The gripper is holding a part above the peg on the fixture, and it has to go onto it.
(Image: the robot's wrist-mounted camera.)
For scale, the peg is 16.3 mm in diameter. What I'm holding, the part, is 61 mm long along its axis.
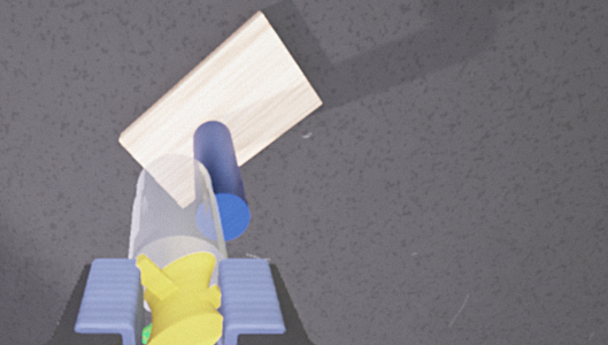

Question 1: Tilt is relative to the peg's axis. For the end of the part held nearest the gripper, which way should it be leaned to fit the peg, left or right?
left

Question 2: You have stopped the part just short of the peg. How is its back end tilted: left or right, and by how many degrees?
Right, 2°

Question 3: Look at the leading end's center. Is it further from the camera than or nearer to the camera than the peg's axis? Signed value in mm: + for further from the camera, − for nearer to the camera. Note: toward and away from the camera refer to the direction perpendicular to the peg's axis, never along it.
-12.2

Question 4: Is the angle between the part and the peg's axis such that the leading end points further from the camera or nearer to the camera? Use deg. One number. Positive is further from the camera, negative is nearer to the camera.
-1

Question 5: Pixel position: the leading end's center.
(174, 188)

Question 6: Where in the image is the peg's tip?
(222, 218)

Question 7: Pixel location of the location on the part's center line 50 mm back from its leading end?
(179, 303)

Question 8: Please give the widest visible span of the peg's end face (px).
54 px

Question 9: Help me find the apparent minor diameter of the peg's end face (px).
47 px

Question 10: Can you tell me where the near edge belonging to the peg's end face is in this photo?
(222, 193)

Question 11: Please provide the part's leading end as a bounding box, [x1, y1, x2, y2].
[137, 153, 211, 219]

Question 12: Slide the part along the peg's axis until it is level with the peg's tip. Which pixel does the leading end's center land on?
(174, 183)
